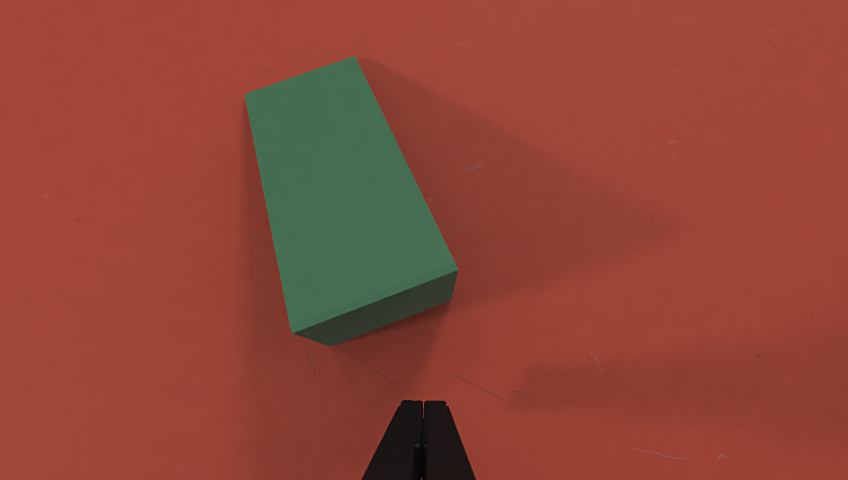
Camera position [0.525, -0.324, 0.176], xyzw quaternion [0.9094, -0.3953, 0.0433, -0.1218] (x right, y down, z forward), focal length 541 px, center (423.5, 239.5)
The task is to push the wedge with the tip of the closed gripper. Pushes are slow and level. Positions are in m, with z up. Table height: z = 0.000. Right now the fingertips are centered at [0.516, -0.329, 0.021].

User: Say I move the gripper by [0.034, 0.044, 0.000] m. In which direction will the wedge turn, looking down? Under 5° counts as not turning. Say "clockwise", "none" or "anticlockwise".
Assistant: anticlockwise

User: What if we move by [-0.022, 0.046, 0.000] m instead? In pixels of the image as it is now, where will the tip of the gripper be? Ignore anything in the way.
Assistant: [249, 363]
